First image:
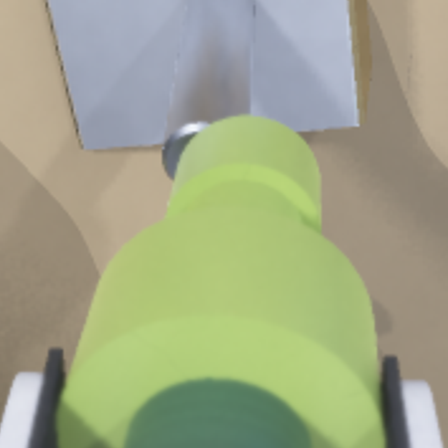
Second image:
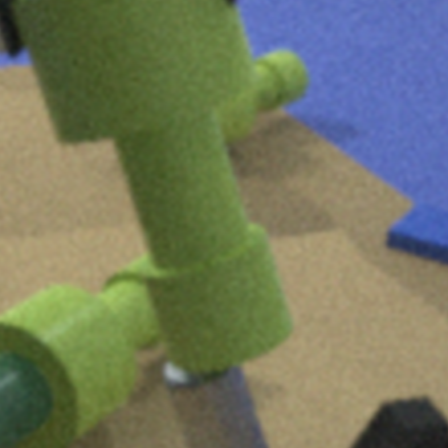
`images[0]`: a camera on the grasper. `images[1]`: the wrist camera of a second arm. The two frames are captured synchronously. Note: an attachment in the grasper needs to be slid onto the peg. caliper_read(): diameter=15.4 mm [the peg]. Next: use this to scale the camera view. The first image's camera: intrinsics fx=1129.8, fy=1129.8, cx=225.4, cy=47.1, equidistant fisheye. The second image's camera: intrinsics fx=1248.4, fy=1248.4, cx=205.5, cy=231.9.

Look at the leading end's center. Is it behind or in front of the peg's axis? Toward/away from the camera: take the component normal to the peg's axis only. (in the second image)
In front
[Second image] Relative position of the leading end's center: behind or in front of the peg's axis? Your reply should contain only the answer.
In front
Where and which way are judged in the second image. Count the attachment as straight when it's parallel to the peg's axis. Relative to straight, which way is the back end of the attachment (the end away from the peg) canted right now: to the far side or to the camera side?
Far side
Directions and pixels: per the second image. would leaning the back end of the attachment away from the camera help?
no
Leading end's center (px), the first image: [248, 181]
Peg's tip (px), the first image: [204, 162]
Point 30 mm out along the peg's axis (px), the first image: [192, 275]
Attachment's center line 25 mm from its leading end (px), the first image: [240, 251]
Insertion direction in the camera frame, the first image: [0.04, -0.50, 0.87]
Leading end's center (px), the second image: [231, 343]
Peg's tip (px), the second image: [198, 361]
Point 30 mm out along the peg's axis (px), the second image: [151, 230]
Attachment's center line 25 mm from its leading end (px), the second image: [193, 223]
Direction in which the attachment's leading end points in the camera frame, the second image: [0.29, 0.92, 0.25]
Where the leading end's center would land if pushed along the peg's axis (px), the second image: [236, 357]
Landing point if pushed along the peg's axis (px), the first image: [248, 170]
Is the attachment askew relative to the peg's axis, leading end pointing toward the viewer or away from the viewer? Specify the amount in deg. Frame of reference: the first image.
Away, 10.9°
